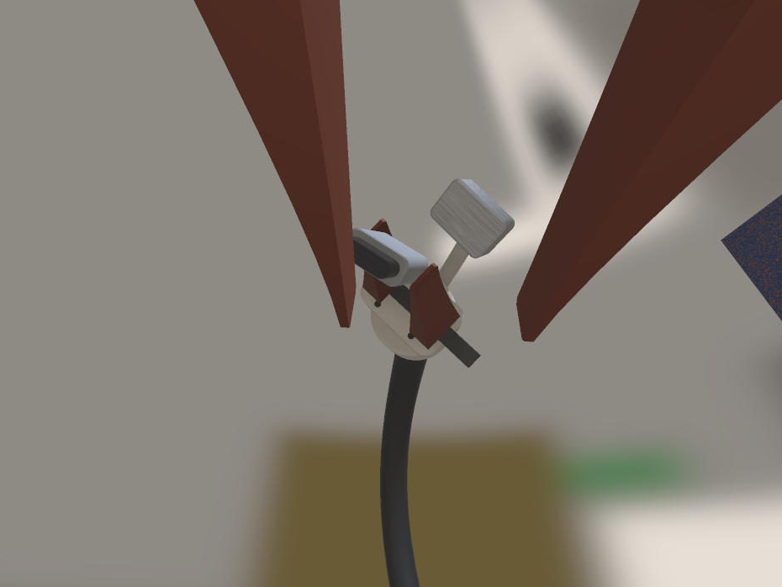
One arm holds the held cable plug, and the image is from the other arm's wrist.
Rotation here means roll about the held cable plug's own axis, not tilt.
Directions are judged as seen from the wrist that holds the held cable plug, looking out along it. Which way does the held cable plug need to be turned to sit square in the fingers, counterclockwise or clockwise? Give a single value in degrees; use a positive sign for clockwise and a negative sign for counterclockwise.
-10

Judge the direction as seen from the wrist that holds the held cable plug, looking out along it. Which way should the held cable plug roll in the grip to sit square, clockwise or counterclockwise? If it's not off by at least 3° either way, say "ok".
counterclockwise

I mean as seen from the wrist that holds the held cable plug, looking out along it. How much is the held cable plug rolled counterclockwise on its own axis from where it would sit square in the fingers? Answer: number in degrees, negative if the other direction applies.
-10

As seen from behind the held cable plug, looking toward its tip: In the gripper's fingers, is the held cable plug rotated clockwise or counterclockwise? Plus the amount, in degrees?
10° clockwise
